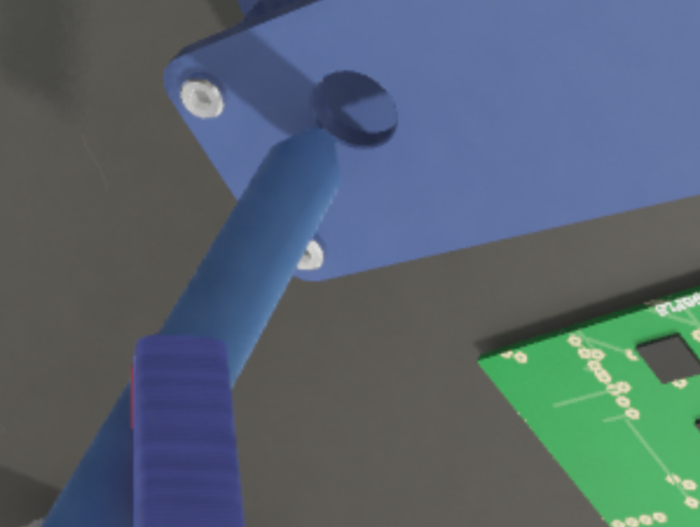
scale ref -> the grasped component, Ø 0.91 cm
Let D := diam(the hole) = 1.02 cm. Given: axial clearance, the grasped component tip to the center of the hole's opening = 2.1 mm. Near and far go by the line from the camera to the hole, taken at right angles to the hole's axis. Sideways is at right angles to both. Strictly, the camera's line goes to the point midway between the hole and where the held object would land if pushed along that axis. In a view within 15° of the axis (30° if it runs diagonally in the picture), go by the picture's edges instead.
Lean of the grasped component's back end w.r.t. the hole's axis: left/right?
Right
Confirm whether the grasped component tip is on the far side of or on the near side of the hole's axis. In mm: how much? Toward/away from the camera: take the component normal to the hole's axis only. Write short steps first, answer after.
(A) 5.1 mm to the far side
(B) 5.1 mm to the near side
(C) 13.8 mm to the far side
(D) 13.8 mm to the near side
Tip at (319, 142), hole at (353, 110)
Gap along the axis ≈ 2.1 mm
Pushed straight in, it lands at (326, 132)
Its miss has a component of 33.4 px to the far side
Scale that way ≈ 6.57 px/mm
Offset = 33.4 / 6.57 = 5.1 mm
Answer: A
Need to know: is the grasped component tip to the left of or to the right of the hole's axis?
Left
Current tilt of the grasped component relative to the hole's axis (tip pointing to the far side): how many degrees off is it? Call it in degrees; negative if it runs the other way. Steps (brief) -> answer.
If it were straight, the grasped component would be seen about 41° from end-on
It's seen about 45° from end-on
Its back end leans 45 - 41 = 4° to the far side, so its tip points to the near side
Answer: -4
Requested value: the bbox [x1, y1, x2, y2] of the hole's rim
[311, 72, 395, 146]
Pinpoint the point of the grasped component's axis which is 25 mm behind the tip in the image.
(235, 288)
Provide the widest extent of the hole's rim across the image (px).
89
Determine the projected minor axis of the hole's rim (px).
68
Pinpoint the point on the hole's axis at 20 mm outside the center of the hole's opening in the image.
(284, 211)
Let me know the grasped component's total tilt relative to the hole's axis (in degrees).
5
